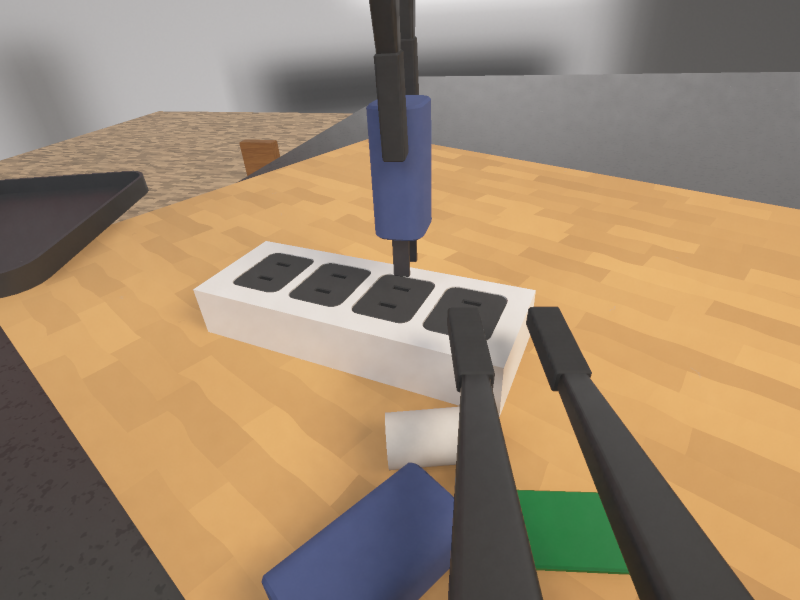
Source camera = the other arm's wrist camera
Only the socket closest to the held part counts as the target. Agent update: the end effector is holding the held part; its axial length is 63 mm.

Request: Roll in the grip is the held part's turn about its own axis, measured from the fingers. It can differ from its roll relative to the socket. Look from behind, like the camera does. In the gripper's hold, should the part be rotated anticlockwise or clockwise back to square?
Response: It should be rotated anticlockwise by 5.9 degrees.
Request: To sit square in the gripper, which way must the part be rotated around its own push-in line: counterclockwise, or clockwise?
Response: It must be rotated counterclockwise, by 5.9 degrees.
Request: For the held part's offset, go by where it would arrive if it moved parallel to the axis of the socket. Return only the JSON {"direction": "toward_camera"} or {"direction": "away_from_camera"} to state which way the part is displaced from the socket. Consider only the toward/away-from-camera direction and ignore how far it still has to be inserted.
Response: {"direction": "away_from_camera"}
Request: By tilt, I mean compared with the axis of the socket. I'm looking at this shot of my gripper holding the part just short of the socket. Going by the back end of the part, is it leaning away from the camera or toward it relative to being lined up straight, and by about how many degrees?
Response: Away from the camera, 1.9°
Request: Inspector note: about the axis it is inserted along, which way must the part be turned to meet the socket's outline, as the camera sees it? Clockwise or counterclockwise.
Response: clockwise
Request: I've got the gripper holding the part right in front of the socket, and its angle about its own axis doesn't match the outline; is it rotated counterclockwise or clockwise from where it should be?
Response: It's rotated 11.0° counterclockwise from where it should be.
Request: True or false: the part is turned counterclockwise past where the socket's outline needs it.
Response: True
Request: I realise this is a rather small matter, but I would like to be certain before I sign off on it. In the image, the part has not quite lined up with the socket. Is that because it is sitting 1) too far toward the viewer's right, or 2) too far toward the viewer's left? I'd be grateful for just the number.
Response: 1
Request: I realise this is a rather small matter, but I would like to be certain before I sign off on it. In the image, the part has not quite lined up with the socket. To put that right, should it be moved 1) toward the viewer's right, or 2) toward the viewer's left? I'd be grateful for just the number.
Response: 2
